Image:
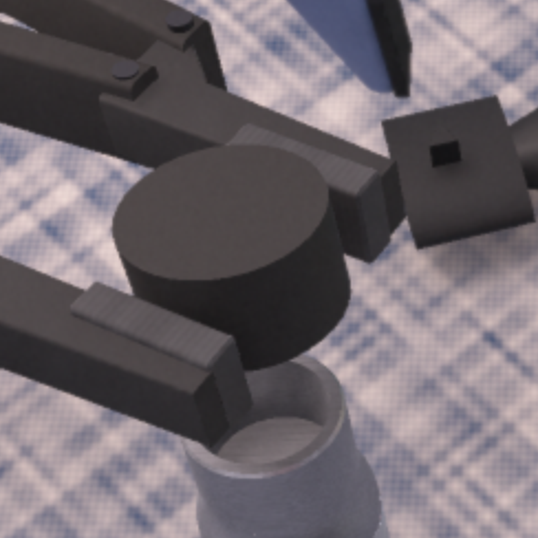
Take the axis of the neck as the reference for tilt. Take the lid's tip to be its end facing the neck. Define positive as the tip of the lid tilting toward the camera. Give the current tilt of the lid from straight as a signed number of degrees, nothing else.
6
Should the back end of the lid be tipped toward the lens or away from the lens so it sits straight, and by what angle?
Toward the lens, 6°
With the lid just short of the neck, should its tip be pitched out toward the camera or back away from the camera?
Back away from the camera
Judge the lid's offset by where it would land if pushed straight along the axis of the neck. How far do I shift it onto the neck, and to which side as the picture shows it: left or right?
2.9 mm to the left
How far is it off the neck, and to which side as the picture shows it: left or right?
2.9 mm to the right
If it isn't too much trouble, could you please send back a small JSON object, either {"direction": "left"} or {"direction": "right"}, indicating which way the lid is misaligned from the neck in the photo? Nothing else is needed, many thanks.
{"direction": "right"}
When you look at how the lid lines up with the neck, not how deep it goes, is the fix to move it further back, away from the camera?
No
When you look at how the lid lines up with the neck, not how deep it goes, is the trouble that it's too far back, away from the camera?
Yes
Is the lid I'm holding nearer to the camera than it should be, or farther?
It's farther than it should be.
